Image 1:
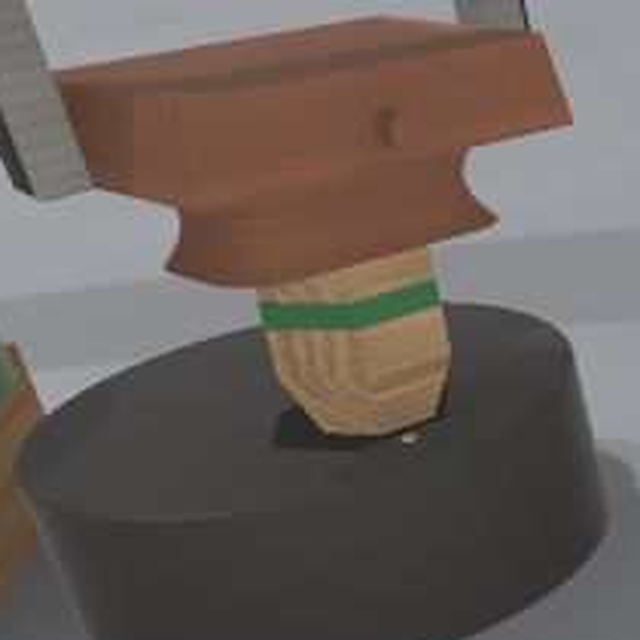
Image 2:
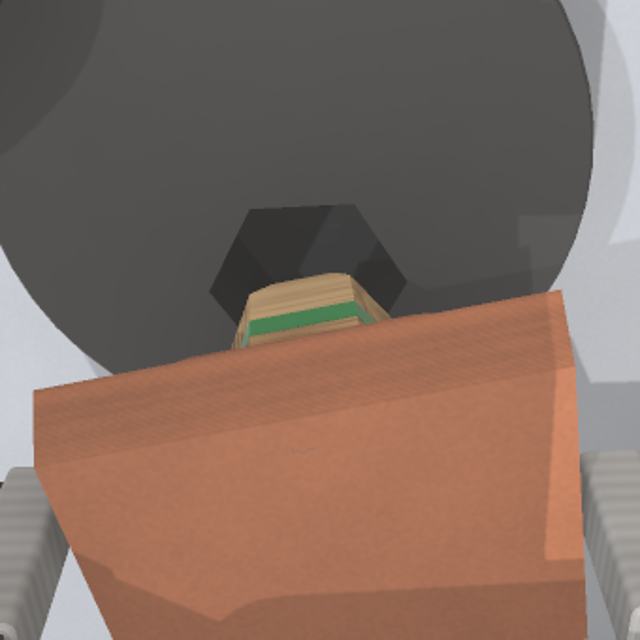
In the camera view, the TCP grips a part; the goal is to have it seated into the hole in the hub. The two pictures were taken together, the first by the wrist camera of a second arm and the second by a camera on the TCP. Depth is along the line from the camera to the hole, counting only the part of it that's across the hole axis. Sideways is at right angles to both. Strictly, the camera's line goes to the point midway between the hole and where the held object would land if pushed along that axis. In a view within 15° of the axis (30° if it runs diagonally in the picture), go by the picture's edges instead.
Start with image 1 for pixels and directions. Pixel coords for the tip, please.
(378, 414)
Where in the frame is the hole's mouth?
(361, 414)
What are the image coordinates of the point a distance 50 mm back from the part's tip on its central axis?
(294, 67)
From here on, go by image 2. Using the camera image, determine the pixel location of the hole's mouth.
(308, 286)
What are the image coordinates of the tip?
(312, 323)
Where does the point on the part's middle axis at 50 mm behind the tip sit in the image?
(336, 550)
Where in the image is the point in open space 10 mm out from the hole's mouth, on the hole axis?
(306, 320)
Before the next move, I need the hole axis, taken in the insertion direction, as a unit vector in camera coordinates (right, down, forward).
[-0.01, -0.59, 0.81]
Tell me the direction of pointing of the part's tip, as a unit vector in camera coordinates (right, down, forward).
[-0.08, -0.58, 0.81]
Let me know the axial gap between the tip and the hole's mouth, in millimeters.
1.3 mm
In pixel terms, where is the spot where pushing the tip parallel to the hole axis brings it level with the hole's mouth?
(313, 319)
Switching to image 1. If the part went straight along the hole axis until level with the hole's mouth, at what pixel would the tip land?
(380, 422)
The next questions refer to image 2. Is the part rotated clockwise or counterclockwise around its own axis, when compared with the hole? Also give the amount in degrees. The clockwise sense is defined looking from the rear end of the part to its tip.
Counterclockwise, 7°
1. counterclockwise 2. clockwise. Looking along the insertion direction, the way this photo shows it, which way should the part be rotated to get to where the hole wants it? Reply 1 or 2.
2
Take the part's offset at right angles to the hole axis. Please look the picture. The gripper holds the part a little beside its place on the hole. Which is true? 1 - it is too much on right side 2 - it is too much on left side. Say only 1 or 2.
1
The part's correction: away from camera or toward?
Toward the camera.
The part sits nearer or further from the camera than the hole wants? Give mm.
Further, 5.6 mm.
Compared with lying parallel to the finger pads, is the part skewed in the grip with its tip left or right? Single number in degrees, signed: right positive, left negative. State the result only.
-4
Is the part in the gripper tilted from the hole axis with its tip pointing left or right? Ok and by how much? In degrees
Left, 4°
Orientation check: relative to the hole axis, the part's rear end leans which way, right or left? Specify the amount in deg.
Right, 4°
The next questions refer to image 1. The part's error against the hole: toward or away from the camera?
Toward
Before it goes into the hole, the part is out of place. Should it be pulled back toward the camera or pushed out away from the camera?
Pushed out
